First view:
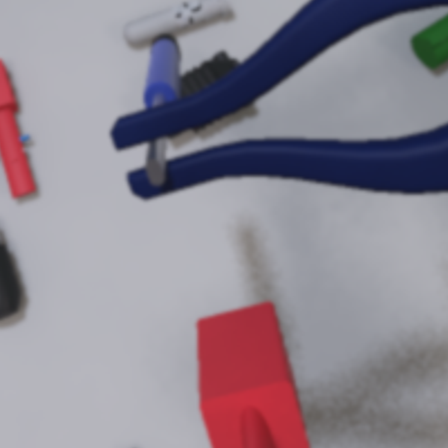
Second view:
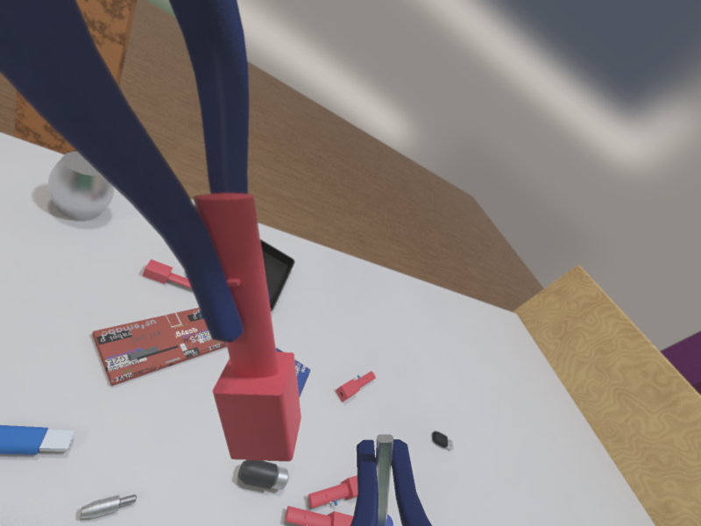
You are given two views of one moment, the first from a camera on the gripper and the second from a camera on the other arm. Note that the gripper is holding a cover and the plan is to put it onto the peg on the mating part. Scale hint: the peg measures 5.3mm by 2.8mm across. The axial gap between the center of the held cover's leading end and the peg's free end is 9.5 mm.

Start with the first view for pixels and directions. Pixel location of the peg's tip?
(154, 172)
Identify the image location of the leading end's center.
(245, 350)
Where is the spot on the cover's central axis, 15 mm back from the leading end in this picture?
(252, 400)
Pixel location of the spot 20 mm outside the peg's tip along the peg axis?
(150, 213)
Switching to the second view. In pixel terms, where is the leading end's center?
(267, 436)
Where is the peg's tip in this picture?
(385, 438)
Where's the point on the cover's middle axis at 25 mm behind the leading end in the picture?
(255, 370)
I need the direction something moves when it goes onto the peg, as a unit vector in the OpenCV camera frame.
[0.00, 0.89, 0.45]
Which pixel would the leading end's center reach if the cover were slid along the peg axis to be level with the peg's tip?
(271, 457)
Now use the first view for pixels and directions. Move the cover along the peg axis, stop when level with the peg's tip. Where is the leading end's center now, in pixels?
(242, 323)
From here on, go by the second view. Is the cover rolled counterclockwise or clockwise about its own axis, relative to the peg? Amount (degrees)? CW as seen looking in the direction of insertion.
3 degrees clockwise
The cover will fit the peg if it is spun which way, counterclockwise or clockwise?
counterclockwise
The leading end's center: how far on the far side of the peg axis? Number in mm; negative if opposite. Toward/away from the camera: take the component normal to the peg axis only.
-2.7
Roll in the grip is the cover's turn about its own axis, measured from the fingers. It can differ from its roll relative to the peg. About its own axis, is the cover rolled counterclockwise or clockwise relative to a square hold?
counterclockwise
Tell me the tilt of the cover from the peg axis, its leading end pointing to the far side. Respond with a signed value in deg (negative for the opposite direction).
0
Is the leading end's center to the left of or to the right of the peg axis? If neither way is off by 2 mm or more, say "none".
left
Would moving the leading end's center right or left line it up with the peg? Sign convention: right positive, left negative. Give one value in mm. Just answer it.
34.6
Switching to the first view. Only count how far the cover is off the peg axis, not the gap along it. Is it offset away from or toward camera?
Away
